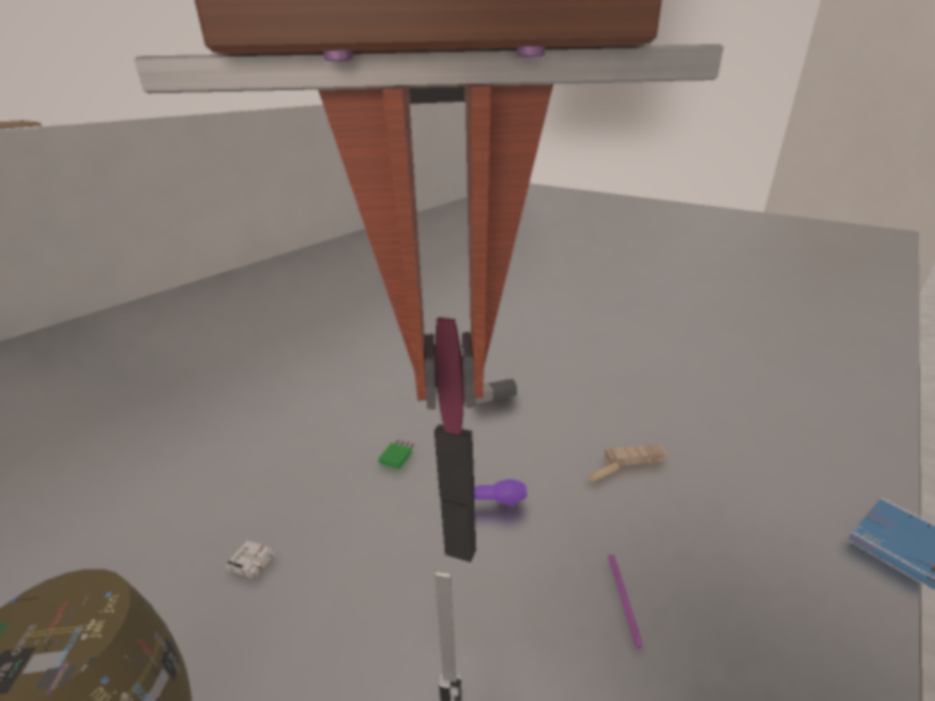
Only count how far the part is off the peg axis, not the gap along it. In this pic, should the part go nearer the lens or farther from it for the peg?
Farther
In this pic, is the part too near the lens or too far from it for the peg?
Too near
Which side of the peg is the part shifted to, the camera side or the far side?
The camera side, 1.3 mm.
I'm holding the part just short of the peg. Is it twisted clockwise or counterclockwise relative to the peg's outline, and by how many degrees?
Clockwise, 11.0 degrees.
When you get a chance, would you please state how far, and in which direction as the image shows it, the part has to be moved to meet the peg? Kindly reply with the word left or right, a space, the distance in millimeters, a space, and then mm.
left 6.4 mm
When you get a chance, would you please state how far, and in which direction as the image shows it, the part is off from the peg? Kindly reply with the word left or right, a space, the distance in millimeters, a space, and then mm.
right 6.4 mm
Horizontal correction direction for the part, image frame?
left
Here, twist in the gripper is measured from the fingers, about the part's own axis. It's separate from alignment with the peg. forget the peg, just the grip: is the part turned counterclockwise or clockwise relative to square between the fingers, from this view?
clockwise
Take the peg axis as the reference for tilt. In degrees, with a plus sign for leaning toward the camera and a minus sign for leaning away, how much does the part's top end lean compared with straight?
-1.7°
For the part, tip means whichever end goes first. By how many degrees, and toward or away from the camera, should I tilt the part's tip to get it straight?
1.7 degrees, away from the camera.
